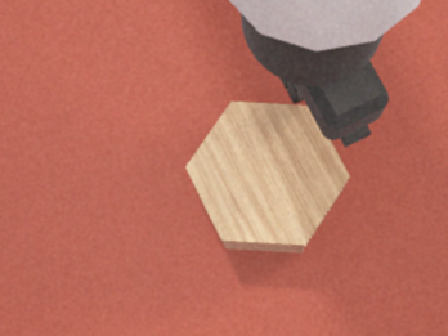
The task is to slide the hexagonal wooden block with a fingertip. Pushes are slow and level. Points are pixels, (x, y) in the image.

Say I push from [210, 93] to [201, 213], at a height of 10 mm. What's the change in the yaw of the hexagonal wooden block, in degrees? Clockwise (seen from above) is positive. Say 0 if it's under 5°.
-54
